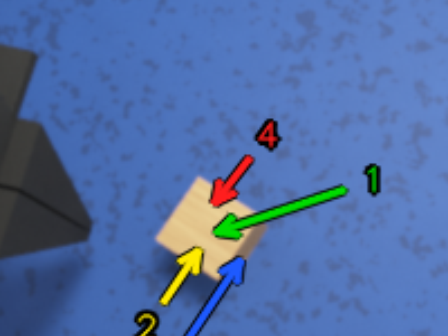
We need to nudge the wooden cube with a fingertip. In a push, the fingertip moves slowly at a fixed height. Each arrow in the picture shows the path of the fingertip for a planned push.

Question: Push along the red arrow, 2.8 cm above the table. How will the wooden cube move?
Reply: It slides, and turns counterclockwise by about 15° (seen from above).
